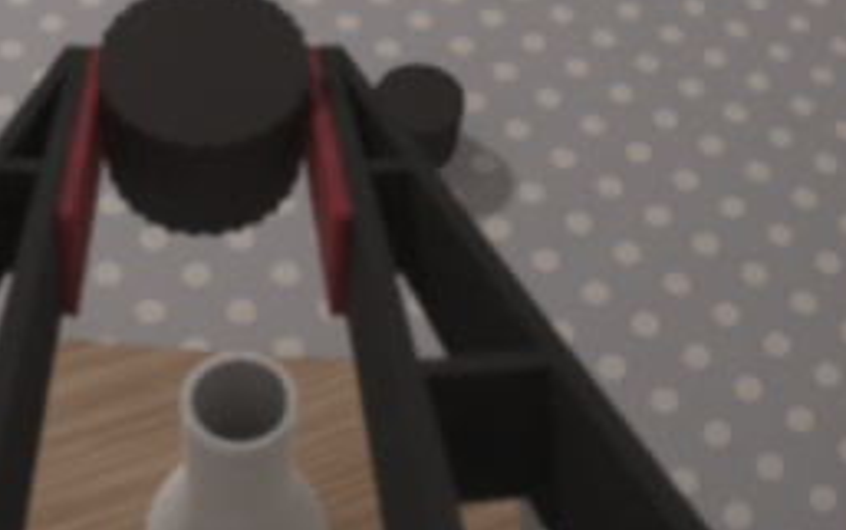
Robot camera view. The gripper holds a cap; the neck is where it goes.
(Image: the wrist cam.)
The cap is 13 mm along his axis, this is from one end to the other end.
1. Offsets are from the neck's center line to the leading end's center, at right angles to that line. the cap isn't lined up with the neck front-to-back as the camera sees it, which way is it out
back, away from the camera
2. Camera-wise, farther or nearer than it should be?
Farther
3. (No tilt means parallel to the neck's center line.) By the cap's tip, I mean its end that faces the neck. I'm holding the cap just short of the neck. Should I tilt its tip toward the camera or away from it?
Toward the camera.
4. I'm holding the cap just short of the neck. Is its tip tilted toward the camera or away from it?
Away from the camera.
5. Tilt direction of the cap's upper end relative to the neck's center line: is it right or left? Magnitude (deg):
Right, 1 degree
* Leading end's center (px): (204,154)
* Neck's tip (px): (239,400)
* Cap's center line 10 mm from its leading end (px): (204,83)
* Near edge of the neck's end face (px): (240,452)
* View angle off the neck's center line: 27 degrees
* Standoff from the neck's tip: 31 mm
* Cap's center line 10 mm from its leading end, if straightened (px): (202,78)
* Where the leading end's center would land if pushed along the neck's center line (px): (207,330)
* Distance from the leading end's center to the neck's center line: 9 mm
